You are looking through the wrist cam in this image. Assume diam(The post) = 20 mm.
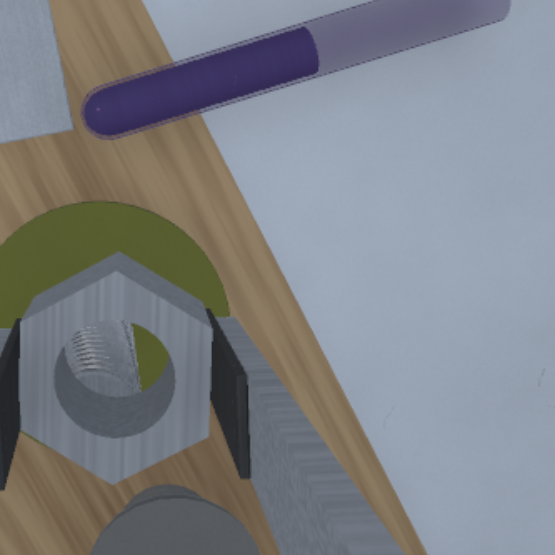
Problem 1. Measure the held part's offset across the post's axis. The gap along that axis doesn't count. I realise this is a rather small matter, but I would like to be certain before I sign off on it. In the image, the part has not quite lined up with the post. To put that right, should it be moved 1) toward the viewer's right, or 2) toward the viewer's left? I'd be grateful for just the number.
2
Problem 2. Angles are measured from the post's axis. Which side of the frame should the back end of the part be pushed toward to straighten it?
Right
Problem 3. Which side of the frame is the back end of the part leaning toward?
Left
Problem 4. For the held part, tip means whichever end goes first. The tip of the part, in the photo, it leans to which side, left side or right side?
right
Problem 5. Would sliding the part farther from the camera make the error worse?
No
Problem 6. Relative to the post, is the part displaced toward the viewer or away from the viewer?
Toward the viewer
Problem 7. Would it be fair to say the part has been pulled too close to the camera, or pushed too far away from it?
pulled
